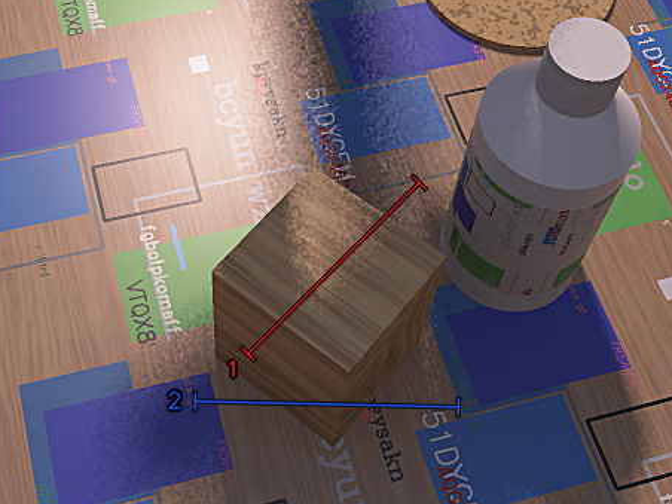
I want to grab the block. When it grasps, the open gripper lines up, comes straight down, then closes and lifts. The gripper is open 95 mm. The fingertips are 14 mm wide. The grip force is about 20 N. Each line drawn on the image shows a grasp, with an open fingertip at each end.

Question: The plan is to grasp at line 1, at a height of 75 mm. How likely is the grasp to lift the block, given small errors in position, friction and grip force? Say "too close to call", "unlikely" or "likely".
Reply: unlikely
